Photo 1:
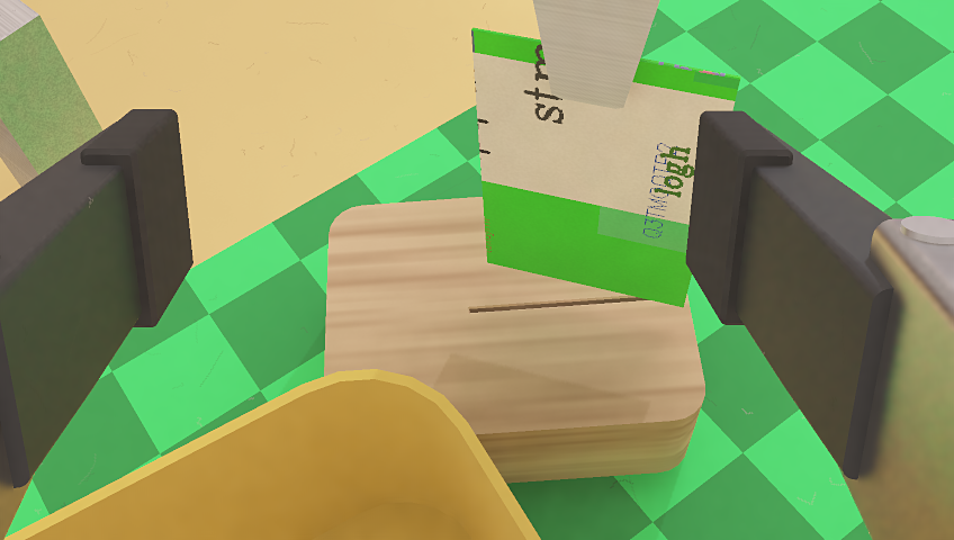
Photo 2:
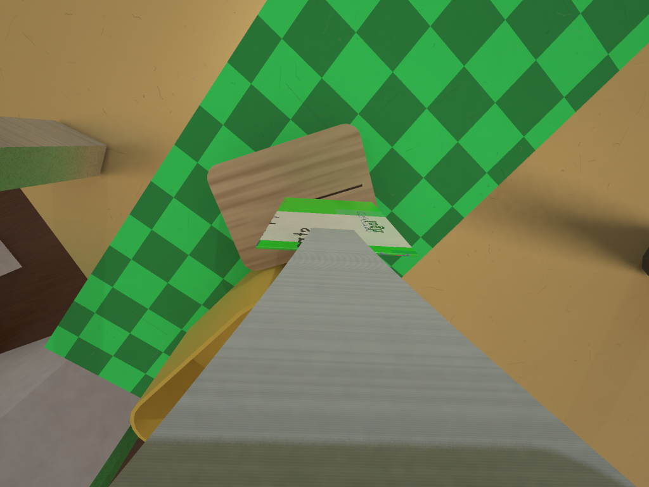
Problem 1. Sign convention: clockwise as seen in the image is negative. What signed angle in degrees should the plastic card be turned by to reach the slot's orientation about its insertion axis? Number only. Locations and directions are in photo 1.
20
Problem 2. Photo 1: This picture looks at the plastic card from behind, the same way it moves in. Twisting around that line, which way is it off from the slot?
Clockwise.
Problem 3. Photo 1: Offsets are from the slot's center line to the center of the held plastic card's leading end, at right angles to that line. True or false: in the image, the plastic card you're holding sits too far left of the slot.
False
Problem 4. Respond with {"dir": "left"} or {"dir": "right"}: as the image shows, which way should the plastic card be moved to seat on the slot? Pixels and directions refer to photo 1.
{"dir": "left"}
